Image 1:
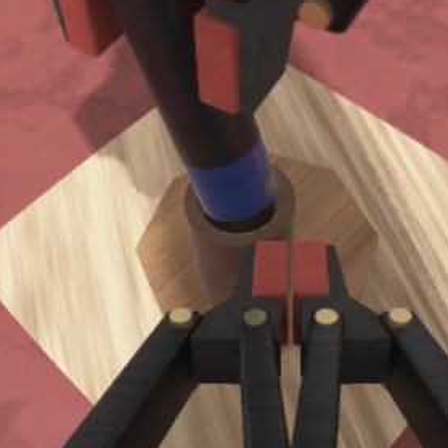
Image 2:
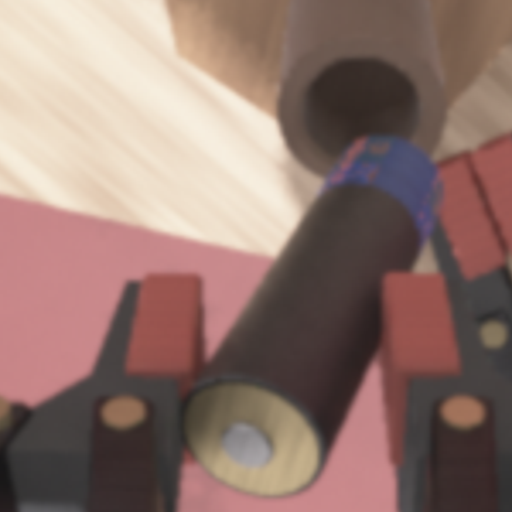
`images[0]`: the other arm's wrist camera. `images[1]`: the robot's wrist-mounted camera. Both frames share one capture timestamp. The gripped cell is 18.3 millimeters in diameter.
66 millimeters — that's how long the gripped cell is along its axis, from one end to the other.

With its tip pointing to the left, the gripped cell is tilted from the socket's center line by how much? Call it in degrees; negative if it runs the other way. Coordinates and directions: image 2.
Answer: -16
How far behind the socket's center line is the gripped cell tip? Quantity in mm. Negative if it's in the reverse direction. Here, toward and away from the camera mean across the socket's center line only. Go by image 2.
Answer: +7
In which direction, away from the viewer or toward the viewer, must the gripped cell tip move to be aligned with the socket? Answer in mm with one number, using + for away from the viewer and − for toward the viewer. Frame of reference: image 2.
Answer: -7
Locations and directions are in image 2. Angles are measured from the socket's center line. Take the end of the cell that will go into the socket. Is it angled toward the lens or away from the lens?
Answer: Away from the lens
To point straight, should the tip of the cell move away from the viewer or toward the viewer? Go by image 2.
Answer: toward
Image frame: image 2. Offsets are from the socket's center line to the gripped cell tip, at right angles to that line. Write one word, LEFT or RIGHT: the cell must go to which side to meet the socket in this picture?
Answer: LEFT
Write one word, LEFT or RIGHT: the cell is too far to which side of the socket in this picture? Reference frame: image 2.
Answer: RIGHT
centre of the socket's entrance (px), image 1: (239, 198)
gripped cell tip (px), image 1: (239, 193)
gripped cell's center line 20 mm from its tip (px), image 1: (213, 128)
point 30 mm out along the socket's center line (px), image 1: (232, 118)
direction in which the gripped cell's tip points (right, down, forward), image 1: [0.22, 0.70, 0.68]
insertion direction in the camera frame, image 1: [-0.01, 0.60, 0.80]
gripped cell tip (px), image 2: (388, 186)
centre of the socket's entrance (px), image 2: (361, 114)
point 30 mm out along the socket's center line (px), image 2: (363, 207)
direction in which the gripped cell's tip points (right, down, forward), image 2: [0.31, -0.44, 0.84]
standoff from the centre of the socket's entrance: 13 mm
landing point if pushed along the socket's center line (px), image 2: (386, 148)
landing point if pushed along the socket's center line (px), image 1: (242, 223)
